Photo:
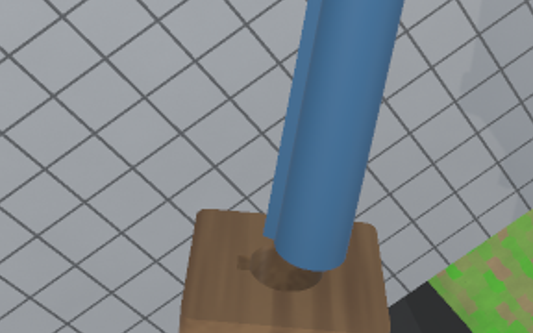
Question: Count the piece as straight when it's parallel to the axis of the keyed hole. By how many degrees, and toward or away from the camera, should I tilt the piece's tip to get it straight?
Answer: 2 degrees, away from the camera.
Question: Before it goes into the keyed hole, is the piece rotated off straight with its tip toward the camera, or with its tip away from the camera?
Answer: It's rotated with its tip toward the camera.
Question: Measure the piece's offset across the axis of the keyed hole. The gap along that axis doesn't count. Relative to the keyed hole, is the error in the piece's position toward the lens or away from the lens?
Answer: Toward the lens
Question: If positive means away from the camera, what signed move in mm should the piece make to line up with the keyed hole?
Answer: +0.6 mm
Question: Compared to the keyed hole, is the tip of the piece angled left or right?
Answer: Left.
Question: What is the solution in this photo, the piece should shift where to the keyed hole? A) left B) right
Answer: A
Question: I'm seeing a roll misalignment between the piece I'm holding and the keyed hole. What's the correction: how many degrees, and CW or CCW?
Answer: 22° CCW
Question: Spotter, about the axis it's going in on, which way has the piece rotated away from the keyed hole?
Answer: Clockwise
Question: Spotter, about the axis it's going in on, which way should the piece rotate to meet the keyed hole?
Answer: Counterclockwise
